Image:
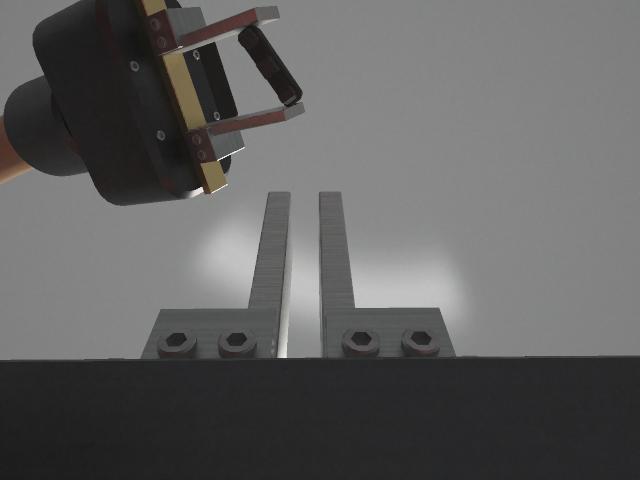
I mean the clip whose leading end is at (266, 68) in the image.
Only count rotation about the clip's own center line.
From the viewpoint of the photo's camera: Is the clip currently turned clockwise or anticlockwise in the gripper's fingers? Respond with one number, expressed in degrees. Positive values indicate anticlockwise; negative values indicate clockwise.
20

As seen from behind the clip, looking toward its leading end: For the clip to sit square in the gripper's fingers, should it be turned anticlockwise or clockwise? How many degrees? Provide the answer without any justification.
Anticlockwise, 20°
